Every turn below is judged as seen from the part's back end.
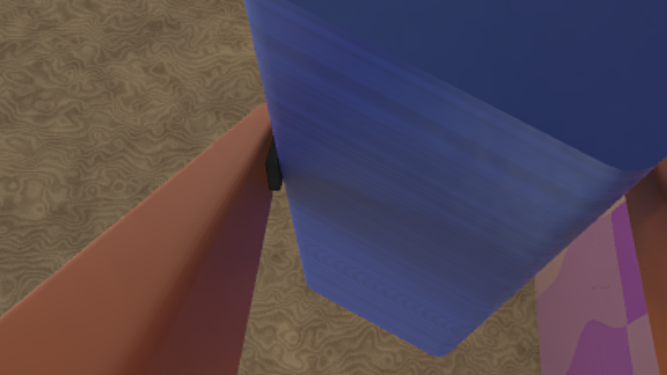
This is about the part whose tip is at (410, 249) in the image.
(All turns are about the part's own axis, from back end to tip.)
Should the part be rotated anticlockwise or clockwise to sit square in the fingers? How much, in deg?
anticlockwise, 27°
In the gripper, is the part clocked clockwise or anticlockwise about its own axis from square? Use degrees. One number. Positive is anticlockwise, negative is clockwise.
-27
